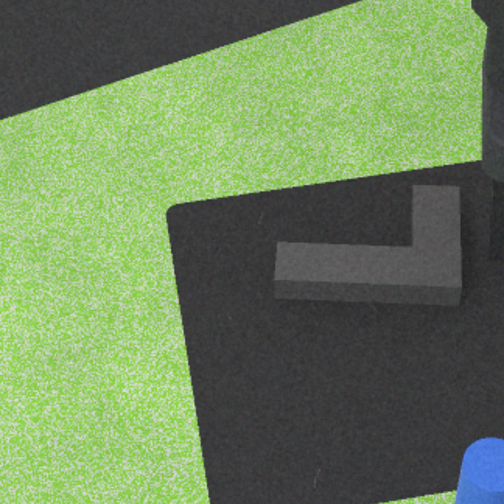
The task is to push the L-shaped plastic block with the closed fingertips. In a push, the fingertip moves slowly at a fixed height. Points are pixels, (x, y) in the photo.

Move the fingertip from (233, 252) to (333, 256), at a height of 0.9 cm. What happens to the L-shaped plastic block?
It slides along with almost no turn.
